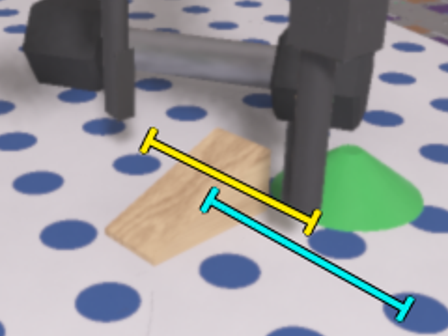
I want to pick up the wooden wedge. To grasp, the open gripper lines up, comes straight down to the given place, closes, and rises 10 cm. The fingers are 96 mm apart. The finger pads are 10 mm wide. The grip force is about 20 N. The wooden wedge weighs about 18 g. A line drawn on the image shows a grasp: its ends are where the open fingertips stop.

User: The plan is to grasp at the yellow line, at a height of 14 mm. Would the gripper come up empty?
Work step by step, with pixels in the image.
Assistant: Open fingertips: (148, 140) and (312, 222)
Way in: clear.
The fingers overlap it by 13 mm from their tips.
Width at the pads: 29 mm
Once gripped, the pads press on it head-on.
Weight: about 18 g
Center of mass: (203, 194), 11 mm horizontally from the middle of where it's gripped
The pads can hold that.
Answer: No
